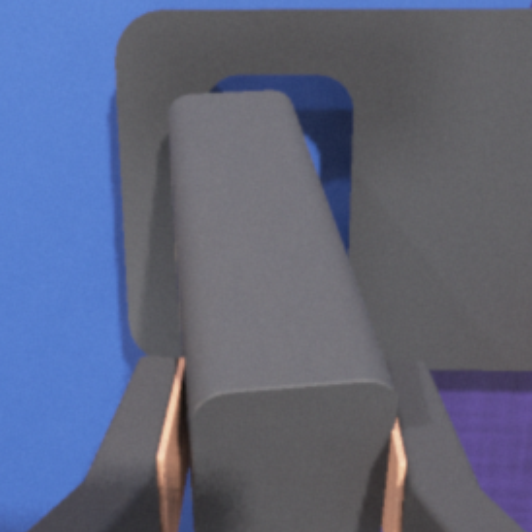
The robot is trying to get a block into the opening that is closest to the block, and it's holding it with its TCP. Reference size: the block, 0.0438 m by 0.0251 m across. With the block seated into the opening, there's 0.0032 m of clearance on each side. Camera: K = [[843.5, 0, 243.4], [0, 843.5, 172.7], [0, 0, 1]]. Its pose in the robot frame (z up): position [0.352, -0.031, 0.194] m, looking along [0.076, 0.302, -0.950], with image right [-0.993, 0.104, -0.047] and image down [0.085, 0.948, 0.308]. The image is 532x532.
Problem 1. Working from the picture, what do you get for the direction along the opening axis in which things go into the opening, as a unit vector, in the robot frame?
[0.00, 0.00, -1.00]
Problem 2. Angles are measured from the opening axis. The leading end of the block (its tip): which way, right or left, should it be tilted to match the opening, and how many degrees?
Right, 10°
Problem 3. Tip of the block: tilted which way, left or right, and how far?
10° to the left
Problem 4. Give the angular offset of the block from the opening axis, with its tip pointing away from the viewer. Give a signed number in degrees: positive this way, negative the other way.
-12
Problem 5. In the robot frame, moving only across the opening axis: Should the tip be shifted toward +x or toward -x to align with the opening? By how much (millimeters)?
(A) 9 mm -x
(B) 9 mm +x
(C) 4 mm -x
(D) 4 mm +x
A
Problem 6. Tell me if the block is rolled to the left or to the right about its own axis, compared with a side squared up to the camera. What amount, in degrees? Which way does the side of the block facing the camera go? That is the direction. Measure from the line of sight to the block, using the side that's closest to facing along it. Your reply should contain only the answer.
9° right
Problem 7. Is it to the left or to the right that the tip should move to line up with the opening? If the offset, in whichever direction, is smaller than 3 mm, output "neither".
right
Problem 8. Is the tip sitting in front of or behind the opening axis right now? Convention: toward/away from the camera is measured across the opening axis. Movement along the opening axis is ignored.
in front
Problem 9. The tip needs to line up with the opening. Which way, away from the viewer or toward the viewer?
away
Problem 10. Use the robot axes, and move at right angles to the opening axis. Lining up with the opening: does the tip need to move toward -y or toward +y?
+y
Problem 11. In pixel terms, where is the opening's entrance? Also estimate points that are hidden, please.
(278, 188)
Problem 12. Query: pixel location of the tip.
(231, 186)
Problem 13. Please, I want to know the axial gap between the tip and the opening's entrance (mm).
6
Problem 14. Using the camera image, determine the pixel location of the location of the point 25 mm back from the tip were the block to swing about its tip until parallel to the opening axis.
(223, 230)
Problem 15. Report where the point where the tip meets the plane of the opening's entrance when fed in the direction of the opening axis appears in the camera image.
(233, 176)
